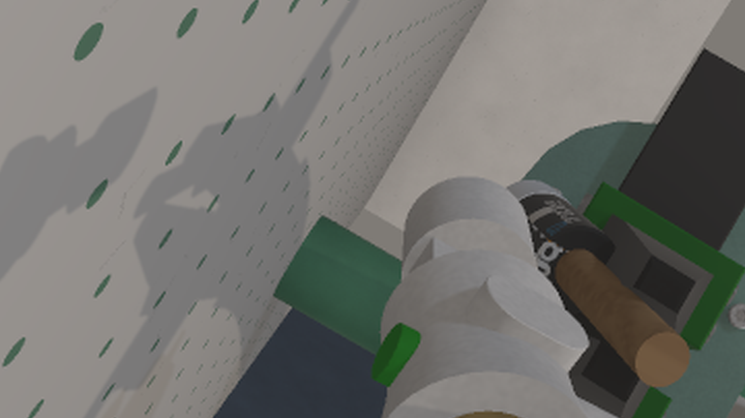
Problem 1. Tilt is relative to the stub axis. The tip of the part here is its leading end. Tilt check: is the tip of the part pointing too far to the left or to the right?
right
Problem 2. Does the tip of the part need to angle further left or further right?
Further left
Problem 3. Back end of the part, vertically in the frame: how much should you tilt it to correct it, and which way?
9°, up
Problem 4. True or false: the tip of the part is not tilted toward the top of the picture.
False
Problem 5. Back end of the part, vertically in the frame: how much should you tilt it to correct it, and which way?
9°, up
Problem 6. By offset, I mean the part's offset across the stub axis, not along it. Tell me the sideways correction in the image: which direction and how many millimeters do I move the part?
Right, 26.1 mm
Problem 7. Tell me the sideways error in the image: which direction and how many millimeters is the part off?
Left, 26.1 mm
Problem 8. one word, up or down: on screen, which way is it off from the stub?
up
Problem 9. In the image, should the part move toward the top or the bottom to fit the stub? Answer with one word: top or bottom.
bottom
